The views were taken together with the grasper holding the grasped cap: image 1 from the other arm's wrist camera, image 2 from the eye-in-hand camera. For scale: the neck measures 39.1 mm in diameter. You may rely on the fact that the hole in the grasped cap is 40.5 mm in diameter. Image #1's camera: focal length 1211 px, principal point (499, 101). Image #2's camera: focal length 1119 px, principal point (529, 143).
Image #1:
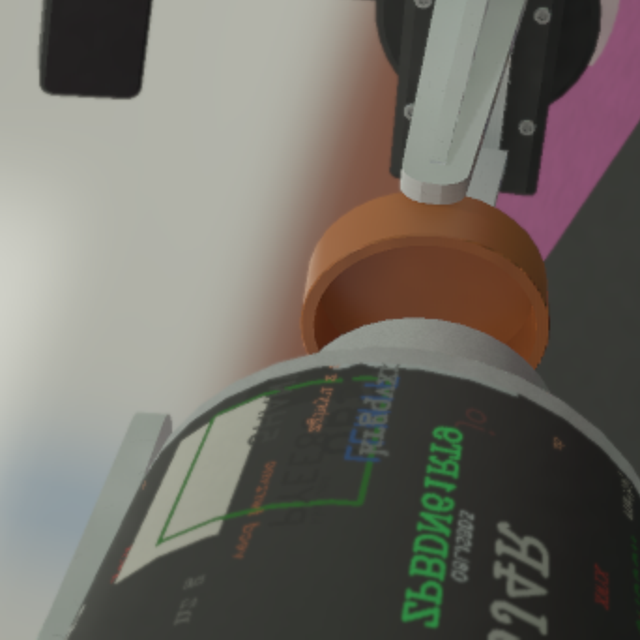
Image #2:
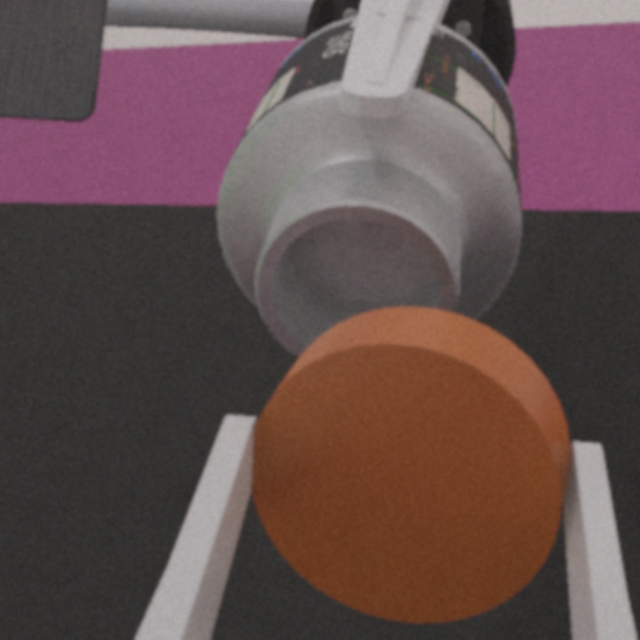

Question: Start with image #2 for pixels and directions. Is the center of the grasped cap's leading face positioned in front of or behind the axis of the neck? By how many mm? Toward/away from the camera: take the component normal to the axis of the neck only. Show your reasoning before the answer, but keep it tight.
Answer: Image #2: leading end at (422, 442), neck at (356, 292)
Image #1: leading end at (425, 331), neck at (423, 434)
Let g be the gap along the axis, d the offset away from image #2's camera, and s the offset to the right in image #2
s ≈ 14.7 mm
In image #2 it looks 20.2 mm out along the axis: 0.52 g + 0.85 d - 0.05 s = 20.2
In image #1 it looks -3.0 mm across the axis (right is positive): 0.99 d + 0.11 s = -3.0
Solving: g = 47.9 mm, d = -4.7 mm
So: In front, 4.7 mm

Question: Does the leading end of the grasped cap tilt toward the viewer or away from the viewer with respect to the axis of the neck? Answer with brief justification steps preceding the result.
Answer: Leading end at (422, 442)
10 mm back along its center line: (406, 479)
If it were straight, that would be at (418, 487)
The difference has a component of 4.8 px toward the viewer
At about 5.56 px/mm, that's 4.8 / 5.56 = 0.9 mm
Its rear end leans asin(0.9 / 10) = 5° that way, so its leading end points away from the viewer
So: Away

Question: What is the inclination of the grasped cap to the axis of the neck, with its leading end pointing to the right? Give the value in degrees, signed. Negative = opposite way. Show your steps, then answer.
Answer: Leading end at (422, 442)
10 mm back along its center line: (406, 479)
If it were straight, that would be at (418, 487)
The difference has a component of 12.9 px to the left
At about 6.97 px/mm, that's 12.9 / 6.97 = 1.9 mm
Its rear end leans asin(1.9 / 10) = 11° that way, so its leading end points to the right
So: 11

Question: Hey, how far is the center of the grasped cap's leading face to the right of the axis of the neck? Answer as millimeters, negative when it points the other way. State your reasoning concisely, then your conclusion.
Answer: Leading end at (422, 442), neck at (356, 292)
Gap along the axis ≈ 47.5 mm
Pushed straight on, it lands at (436, 282)
Its miss has a component of 77.3 px to the right
Scale that way ≈ 5.26 px/mm
Offset = 77.3 / 5.26 = 14.7 mm
So: 14.7
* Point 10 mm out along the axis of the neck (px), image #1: (431, 391)
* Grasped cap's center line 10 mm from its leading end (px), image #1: (427, 293)
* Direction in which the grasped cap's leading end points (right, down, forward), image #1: [0.02, 0.55, -0.83]
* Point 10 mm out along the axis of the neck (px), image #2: (350, 321)
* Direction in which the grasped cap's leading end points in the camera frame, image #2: [0.14, -0.28, 0.95]
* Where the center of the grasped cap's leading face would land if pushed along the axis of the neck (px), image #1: (388, 514)

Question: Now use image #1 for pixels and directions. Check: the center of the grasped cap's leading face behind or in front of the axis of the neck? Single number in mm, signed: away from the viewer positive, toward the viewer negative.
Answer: 15.2

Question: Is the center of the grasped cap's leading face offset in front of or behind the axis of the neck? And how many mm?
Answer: Behind, 15.2 mm
